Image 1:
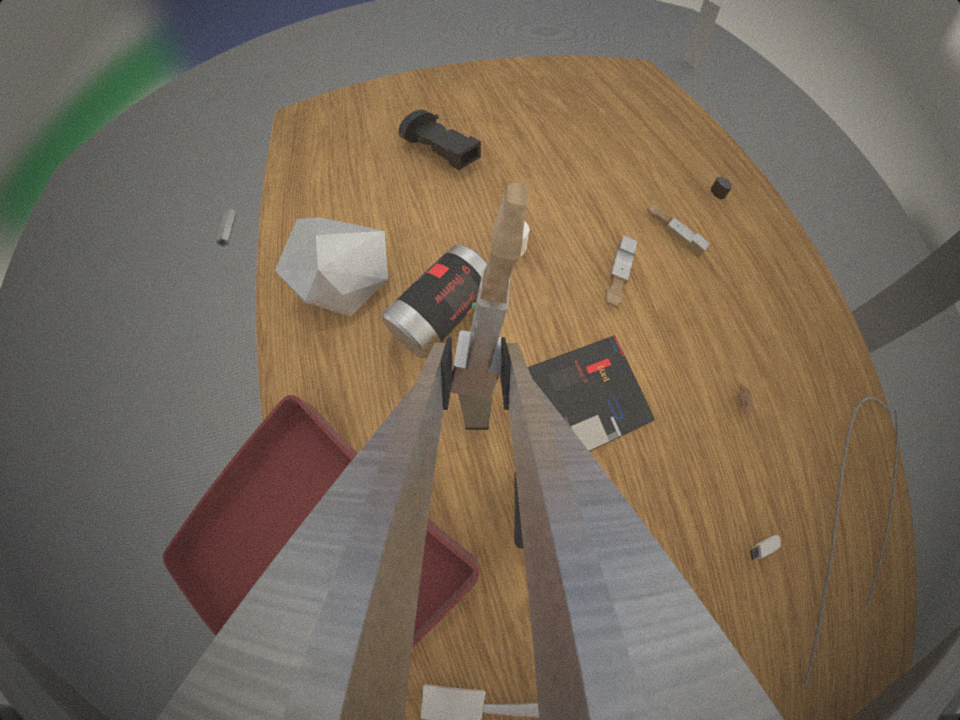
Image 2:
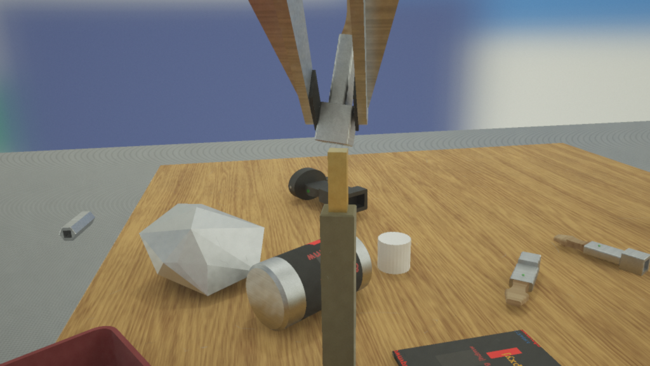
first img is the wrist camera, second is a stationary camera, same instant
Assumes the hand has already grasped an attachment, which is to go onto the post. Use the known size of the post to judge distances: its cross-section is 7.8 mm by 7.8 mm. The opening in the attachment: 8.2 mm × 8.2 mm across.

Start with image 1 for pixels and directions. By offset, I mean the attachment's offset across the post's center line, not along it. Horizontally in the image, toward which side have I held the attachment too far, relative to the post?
The left.
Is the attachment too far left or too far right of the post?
left
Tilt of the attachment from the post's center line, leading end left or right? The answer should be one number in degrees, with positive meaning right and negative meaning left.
-9
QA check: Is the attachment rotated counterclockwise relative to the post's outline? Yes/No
No
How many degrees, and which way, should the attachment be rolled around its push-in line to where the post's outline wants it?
7° counterclockwise.
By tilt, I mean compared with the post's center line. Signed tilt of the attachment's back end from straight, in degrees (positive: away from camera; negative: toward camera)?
+15°
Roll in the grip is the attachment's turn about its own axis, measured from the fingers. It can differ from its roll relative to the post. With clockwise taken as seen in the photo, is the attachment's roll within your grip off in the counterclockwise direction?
No
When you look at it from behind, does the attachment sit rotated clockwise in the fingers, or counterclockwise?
clockwise
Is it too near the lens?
Yes
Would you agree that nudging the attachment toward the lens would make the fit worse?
Yes
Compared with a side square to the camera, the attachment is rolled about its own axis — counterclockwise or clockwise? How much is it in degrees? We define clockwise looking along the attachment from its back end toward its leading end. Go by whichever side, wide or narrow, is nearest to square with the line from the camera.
5° counterclockwise
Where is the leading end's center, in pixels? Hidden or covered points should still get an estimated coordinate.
(472, 378)
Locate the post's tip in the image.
(474, 351)
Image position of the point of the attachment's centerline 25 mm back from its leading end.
(485, 327)
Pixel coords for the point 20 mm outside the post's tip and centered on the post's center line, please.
(473, 326)
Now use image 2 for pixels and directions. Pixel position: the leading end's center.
(334, 143)
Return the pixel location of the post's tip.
(338, 150)
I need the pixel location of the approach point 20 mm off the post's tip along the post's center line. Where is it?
(337, 101)
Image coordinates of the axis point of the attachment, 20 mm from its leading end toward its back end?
(342, 92)
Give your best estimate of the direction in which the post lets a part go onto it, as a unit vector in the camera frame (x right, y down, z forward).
[0.02, 0.96, 0.29]
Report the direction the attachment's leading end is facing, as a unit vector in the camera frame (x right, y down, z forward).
[-0.16, 0.99, 0.05]
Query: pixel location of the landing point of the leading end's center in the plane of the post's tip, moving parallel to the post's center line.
(334, 156)
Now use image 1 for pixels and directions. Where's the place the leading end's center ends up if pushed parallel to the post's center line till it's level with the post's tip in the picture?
(473, 383)
